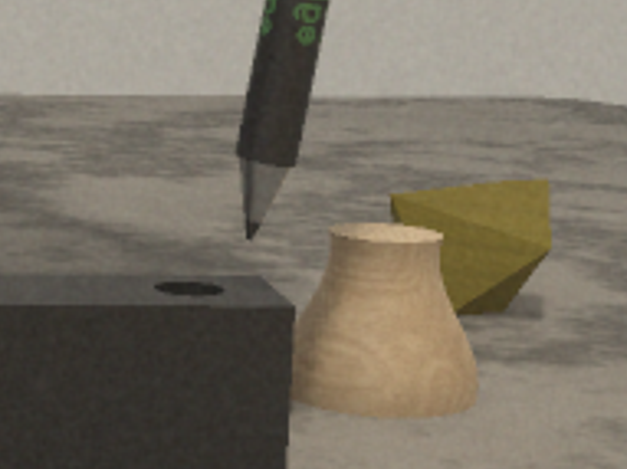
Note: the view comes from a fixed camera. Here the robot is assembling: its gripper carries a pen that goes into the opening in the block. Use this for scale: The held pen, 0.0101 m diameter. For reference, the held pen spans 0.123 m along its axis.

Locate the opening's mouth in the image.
x=189, y=288
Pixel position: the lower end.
x=249, y=239
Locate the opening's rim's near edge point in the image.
x=188, y=295
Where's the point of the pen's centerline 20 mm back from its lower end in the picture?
x=273, y=120
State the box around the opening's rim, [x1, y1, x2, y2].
[153, 281, 225, 296]
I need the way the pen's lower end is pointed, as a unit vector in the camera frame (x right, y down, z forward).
[-0.19, 0.97, 0.16]
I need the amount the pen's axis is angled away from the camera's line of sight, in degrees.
77.6°
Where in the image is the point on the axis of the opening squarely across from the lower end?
x=192, y=235
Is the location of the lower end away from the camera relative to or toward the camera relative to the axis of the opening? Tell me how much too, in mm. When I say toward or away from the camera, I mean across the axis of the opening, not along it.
Unclear from this view: probably between 11.0 mm toward and 1.0 mm away. A closer look or another angle would help.
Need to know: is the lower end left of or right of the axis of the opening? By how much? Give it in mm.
right, 9.4 mm
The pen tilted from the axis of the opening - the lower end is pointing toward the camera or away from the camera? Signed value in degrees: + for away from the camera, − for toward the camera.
3.2
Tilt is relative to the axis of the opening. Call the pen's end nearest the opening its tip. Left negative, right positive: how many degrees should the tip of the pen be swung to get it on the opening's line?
8.2°
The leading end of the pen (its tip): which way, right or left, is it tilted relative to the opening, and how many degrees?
Left, 8.2°
